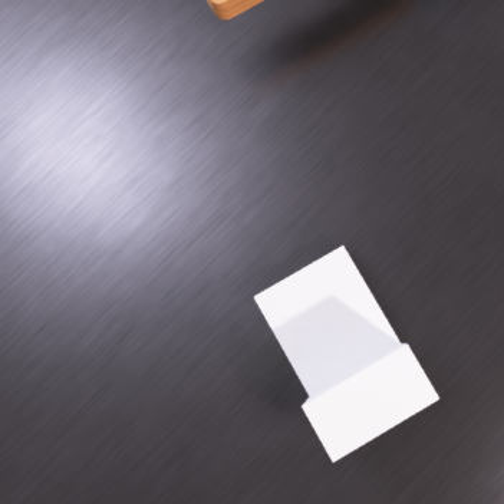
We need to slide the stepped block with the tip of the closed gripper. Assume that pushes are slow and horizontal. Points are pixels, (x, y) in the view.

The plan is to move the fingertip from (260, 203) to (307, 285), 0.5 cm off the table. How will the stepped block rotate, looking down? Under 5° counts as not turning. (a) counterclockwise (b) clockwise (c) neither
c
